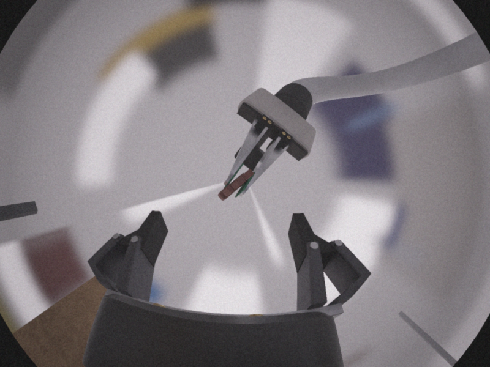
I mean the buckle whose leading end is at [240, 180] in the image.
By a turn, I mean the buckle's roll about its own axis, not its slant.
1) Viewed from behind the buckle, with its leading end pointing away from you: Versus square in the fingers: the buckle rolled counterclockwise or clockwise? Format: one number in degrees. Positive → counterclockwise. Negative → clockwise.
14

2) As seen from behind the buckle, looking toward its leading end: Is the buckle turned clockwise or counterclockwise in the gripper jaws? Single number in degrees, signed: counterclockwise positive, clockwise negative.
14
